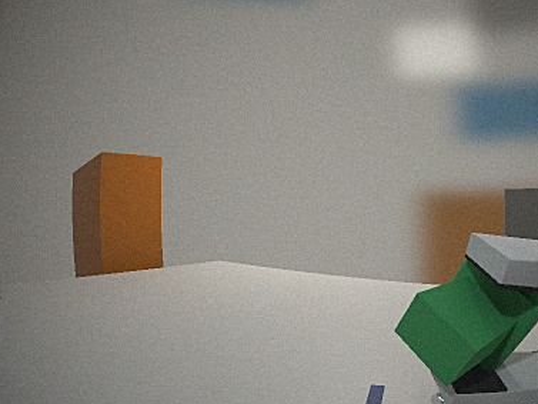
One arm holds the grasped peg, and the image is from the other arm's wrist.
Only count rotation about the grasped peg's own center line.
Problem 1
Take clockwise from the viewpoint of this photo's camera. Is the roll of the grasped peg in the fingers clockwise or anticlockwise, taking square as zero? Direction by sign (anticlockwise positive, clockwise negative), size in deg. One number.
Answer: -16
